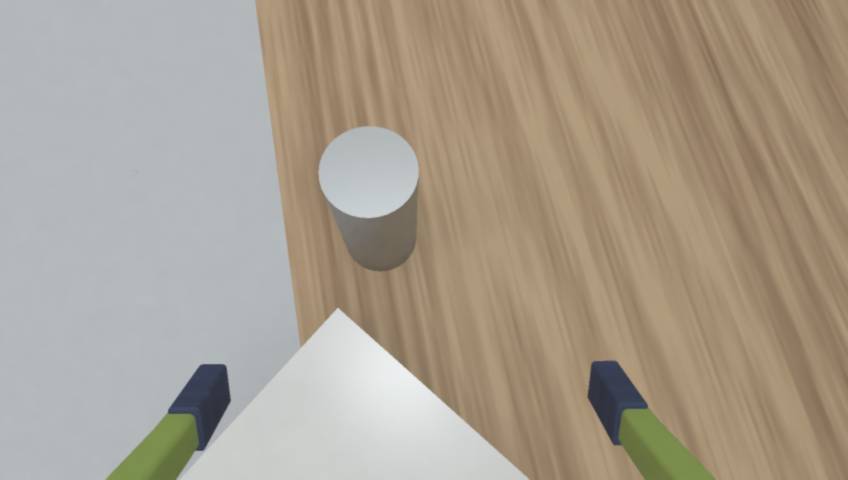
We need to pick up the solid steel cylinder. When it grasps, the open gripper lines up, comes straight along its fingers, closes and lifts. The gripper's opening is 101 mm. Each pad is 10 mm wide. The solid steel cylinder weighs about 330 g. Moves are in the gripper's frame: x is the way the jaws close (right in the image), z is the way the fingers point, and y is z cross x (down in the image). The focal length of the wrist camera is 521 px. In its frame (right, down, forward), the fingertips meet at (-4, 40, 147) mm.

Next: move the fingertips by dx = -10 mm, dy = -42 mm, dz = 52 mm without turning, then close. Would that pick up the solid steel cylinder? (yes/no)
yes

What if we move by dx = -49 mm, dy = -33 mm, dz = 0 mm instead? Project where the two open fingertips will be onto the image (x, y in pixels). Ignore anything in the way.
(23, 273) and (417, 271)

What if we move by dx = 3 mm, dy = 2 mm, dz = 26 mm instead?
(266, 343) and (572, 340)

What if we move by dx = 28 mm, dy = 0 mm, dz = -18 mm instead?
(319, 424) and (723, 420)

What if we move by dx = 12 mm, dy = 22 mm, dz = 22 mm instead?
(294, 402) and (596, 398)

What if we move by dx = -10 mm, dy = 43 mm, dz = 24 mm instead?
(237, 451) and (527, 447)

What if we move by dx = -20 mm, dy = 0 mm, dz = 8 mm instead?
(166, 369) and (511, 366)

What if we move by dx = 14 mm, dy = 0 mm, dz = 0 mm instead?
(279, 382) and (637, 379)
